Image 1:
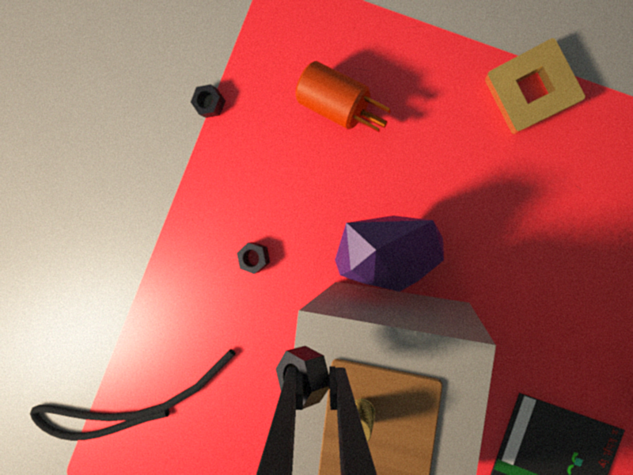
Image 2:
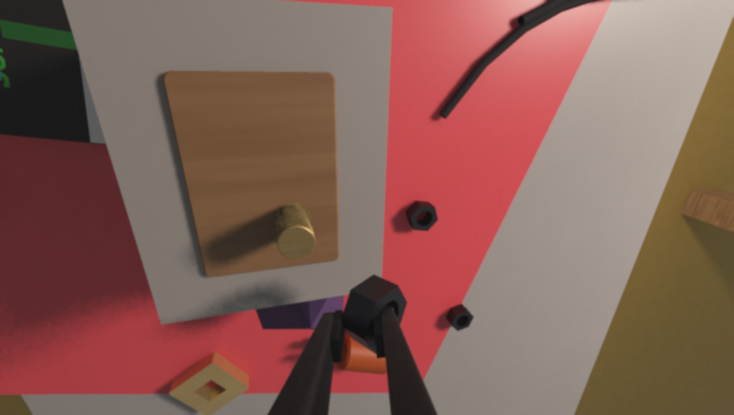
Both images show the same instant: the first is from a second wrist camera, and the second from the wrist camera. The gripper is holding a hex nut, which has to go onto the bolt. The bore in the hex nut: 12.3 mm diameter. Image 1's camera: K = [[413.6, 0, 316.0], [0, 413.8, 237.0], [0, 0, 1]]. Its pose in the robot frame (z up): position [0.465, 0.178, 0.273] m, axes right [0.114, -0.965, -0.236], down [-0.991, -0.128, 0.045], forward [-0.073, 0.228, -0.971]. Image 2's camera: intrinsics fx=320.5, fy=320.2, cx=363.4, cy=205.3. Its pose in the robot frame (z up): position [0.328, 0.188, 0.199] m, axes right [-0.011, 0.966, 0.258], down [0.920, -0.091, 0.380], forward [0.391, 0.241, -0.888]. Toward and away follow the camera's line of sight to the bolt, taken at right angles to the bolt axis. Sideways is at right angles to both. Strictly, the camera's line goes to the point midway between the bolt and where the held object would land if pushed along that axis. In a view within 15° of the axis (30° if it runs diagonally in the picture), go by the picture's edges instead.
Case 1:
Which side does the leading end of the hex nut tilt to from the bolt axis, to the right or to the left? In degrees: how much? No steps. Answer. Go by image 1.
right, 32 degrees

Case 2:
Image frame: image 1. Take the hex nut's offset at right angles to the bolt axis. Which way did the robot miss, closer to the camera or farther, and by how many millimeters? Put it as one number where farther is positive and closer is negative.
-17 mm
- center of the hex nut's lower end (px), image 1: (312,373)
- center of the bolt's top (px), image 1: (356,432)
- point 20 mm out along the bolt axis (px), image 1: (348,460)
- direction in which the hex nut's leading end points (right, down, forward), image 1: [0.74, -0.02, 0.67]
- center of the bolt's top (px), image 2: (296,243)
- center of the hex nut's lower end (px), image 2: (362,306)
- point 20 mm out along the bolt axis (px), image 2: (302,282)
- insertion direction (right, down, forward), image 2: [-0.26, -0.38, 0.89]
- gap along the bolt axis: 6 mm
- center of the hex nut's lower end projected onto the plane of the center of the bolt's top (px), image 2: (358,294)
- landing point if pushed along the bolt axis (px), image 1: (316,367)

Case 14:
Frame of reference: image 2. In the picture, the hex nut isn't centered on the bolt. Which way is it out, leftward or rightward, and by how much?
Rightward, 14 mm

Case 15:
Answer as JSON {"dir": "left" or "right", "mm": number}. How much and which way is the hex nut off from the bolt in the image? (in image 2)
{"dir": "right", "mm": 14}
